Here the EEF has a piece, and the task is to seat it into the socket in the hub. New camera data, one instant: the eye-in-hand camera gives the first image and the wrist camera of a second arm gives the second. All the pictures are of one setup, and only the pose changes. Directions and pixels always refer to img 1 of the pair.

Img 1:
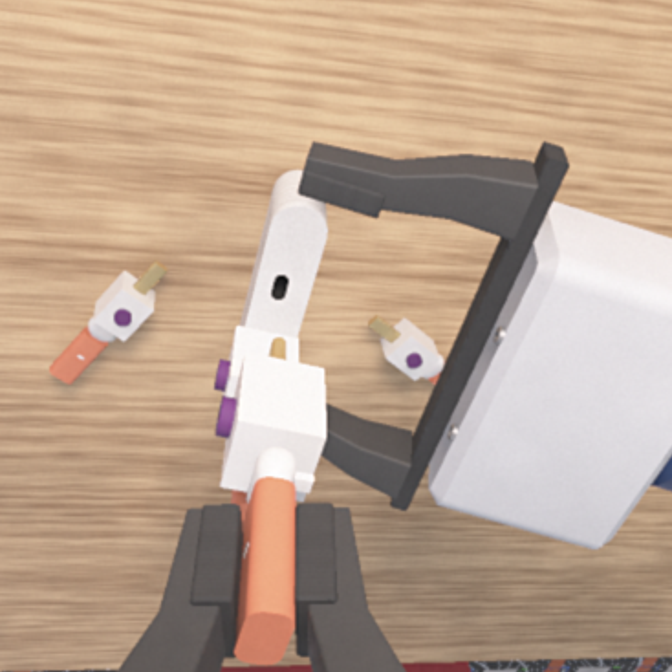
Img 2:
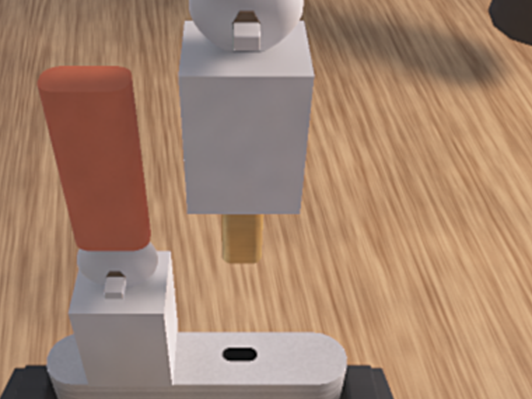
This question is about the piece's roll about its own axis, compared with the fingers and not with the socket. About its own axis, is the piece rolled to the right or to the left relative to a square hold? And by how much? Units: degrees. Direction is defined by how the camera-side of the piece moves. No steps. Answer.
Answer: right, 15.1 degrees

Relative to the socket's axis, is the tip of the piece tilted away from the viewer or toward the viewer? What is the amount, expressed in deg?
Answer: 0.0 degrees

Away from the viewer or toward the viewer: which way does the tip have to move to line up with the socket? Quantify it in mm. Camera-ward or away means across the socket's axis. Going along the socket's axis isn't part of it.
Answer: 0 mm
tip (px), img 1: (277, 349)
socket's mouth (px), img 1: (280, 287)
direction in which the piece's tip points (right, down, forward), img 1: [-0.02, -0.63, 0.78]

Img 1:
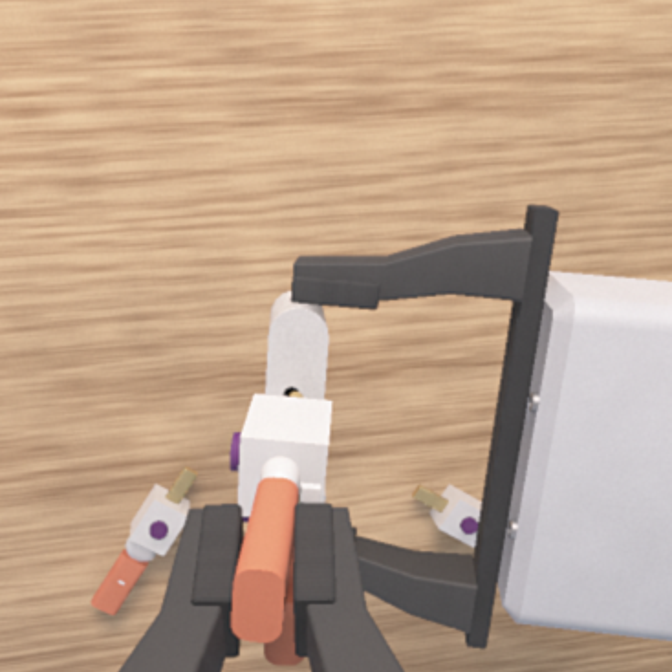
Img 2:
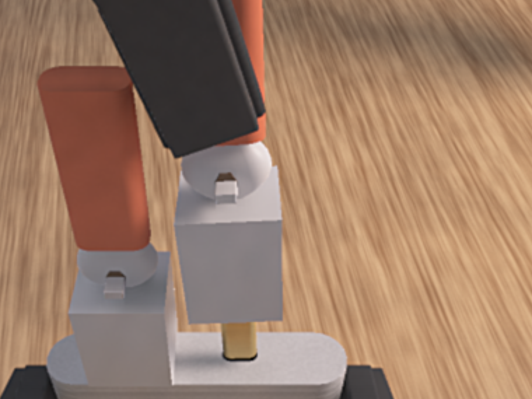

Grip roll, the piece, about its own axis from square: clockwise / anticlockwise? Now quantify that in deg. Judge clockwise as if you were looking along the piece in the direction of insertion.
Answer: clockwise, 4.8 degrees

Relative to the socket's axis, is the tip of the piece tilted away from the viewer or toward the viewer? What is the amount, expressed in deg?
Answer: toward, 3.1 degrees

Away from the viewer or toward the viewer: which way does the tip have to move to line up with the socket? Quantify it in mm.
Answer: 0 mm
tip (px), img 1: (296, 405)
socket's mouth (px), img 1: (291, 402)
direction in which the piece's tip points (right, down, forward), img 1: [0.04, -0.40, 0.92]

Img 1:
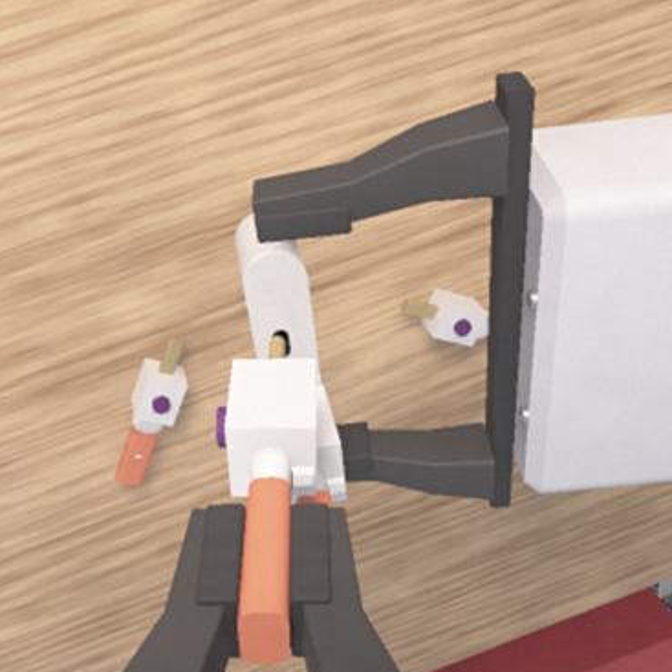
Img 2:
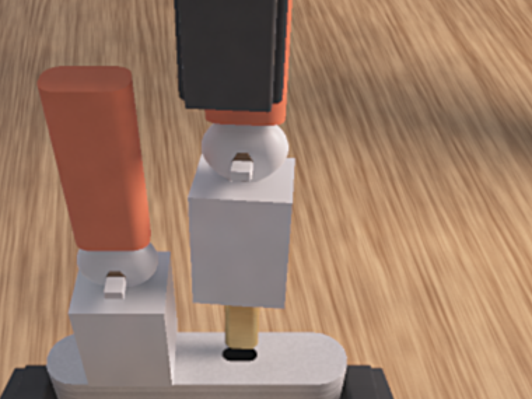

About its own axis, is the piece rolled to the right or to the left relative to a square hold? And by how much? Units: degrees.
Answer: 0.0 degrees

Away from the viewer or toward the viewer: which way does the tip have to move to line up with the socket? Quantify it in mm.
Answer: 0 mm
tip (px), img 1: (277, 349)
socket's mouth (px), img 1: (281, 343)
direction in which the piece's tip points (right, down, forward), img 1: [-0.02, -0.63, 0.78]

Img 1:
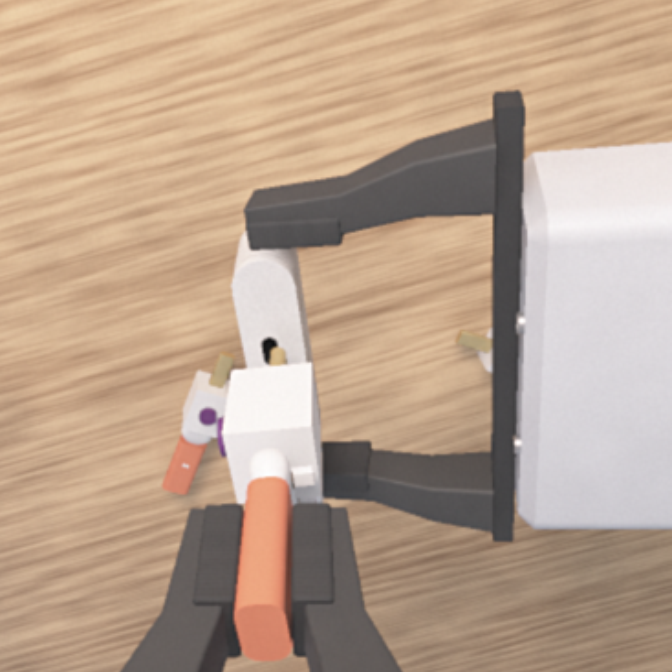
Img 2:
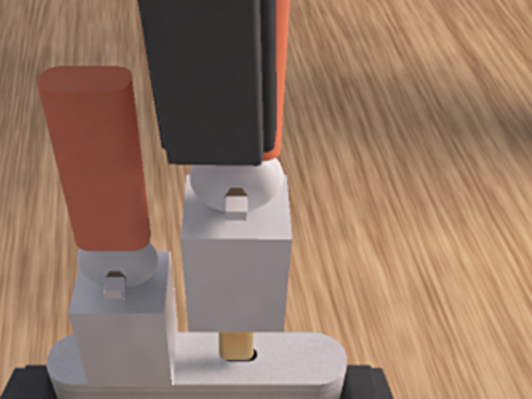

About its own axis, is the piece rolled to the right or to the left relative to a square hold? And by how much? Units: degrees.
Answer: left, 6.2 degrees

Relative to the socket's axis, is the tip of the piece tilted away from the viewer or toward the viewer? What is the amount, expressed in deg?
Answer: toward, 0.2 degrees

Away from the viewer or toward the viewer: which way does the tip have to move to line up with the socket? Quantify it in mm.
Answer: 0 mm
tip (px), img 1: (279, 360)
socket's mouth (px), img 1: (270, 351)
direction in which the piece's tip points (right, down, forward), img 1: [-0.01, -0.58, 0.81]

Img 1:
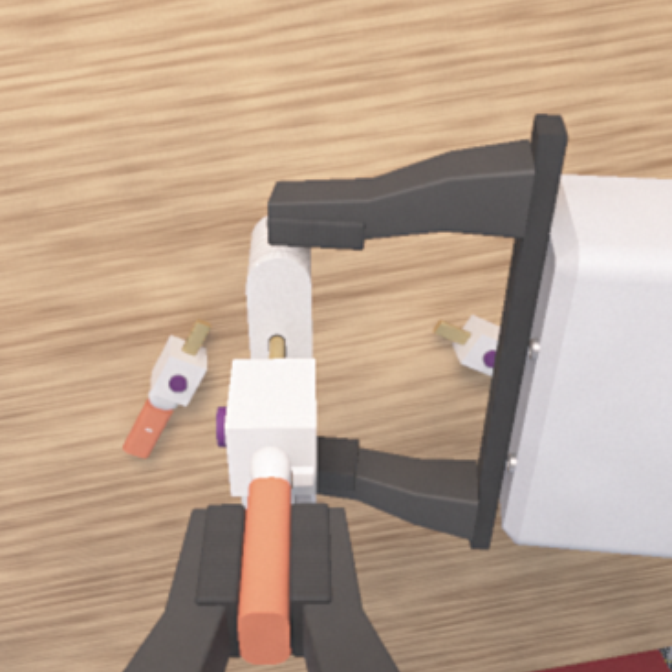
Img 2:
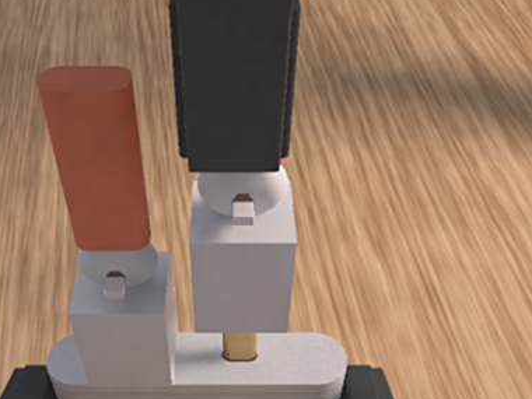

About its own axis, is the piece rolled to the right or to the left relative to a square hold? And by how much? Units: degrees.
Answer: 0.0 degrees

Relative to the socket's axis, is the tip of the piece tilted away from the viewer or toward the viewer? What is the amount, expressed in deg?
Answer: 0.0 degrees

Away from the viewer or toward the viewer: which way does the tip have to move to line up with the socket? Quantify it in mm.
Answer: 0 mm
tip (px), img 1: (277, 349)
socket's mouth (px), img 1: (277, 348)
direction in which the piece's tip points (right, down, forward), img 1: [-0.02, -0.63, 0.78]
